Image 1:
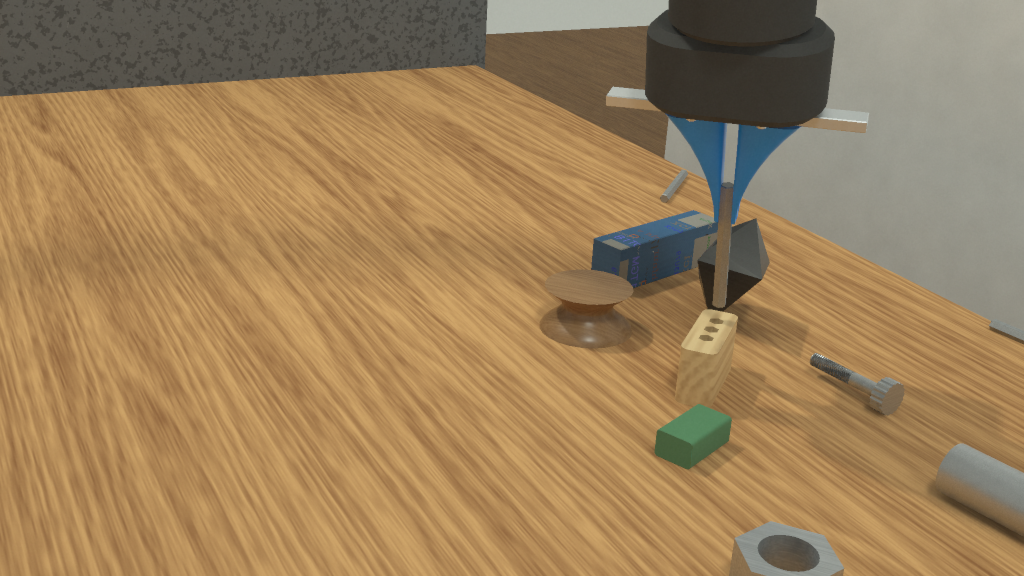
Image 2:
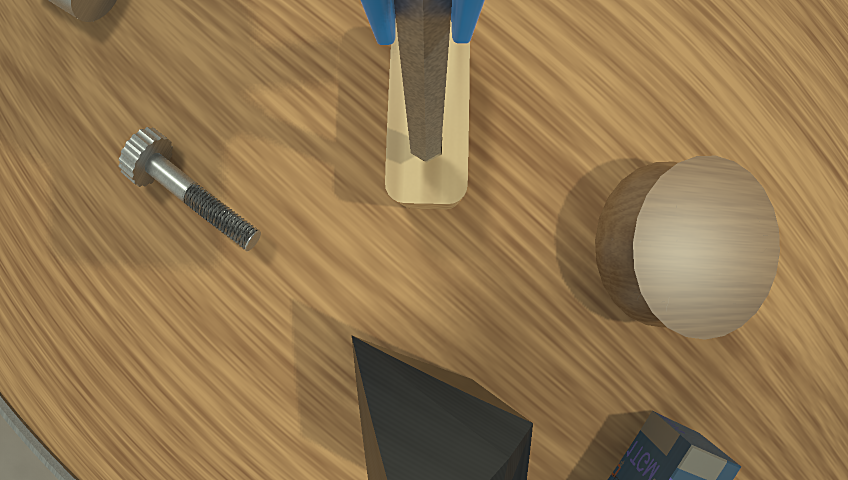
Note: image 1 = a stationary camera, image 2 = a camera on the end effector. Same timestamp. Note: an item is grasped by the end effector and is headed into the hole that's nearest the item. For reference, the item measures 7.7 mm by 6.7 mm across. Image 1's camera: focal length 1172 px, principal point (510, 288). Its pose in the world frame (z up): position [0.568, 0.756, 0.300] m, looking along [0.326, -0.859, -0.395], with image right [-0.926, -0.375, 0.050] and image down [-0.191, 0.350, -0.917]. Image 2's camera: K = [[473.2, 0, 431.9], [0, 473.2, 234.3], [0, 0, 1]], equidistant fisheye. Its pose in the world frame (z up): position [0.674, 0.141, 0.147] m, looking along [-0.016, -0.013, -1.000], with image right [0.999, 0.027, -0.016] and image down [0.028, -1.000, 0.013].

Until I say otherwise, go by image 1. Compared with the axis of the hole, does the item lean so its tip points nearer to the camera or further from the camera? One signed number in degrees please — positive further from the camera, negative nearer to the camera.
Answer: 9
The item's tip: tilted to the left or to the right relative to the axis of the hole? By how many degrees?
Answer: 3° right
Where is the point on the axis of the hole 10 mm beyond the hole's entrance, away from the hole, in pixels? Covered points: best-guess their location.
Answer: (718, 304)
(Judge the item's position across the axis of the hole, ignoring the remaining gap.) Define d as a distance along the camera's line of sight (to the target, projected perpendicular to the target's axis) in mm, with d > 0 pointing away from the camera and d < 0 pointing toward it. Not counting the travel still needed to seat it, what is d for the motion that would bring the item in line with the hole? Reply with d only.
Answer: -1.7
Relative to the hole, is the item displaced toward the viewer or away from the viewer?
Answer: Away from the viewer
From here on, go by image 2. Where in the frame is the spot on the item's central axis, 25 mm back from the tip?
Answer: (424, 98)
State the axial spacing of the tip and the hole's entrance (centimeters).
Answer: 0.93
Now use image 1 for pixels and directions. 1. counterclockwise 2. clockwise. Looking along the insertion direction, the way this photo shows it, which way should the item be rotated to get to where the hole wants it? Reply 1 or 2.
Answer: 2
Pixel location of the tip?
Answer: (719, 304)
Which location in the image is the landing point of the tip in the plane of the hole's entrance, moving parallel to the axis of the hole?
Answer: (717, 319)
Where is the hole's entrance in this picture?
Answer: (716, 321)
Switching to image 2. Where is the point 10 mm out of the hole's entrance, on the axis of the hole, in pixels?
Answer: (425, 137)
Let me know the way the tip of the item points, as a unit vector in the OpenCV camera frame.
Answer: [-0.01, 0.16, 0.99]
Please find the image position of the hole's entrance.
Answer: (426, 145)
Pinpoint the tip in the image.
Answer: (425, 145)
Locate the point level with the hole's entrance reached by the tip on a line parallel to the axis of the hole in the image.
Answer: (426, 152)
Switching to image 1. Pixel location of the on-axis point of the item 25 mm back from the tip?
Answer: (721, 266)
